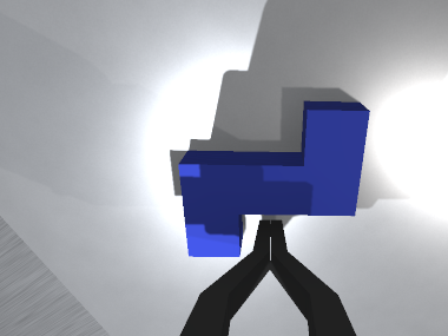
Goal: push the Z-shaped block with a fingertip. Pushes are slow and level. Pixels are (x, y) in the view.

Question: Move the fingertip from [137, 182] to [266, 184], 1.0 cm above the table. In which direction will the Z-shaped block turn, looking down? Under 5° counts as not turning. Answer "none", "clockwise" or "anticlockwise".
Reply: none

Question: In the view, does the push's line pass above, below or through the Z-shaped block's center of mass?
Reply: Through it

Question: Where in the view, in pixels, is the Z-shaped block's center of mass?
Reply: [270, 182]

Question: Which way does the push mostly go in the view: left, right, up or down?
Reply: right
